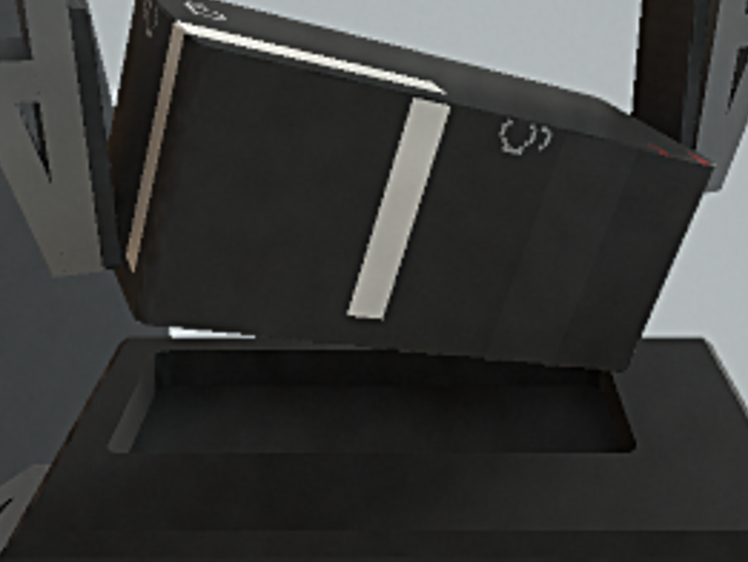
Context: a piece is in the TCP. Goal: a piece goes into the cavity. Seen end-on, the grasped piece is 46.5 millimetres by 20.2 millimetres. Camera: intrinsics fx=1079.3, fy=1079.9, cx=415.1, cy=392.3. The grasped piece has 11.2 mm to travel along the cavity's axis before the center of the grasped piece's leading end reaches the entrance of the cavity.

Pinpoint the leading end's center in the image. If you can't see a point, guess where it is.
[370, 299]
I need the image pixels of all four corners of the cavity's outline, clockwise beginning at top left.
[154, 350], [603, 350], [640, 453], [103, 453]
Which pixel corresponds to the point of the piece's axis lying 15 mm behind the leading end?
[420, 140]
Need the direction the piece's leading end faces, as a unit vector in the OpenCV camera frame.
[-0.30, 0.86, 0.41]
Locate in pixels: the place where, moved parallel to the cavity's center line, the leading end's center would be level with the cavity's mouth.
[373, 408]
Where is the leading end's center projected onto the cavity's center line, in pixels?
[373, 290]
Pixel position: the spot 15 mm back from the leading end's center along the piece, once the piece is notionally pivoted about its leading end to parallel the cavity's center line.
[367, 133]
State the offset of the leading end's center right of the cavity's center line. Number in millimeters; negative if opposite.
-0.3
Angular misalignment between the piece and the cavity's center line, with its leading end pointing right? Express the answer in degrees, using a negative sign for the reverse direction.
-17.4
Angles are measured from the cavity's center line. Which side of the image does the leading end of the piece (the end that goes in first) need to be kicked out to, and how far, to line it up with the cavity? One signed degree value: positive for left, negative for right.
-17.4°
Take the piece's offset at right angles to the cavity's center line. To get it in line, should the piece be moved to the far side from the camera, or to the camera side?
To the far side from the camera, 2.3 mm.
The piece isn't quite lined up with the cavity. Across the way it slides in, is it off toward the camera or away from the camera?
toward
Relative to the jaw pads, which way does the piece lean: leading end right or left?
left
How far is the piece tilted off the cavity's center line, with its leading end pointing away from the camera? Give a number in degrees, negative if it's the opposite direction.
-1.4
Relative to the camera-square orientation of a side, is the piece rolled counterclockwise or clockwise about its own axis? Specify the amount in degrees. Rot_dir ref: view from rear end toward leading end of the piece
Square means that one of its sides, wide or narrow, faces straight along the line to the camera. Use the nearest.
28.2 degrees counterclockwise
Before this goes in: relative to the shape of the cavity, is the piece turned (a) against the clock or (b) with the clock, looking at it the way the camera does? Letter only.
a
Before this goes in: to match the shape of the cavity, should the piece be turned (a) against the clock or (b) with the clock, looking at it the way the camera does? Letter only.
b
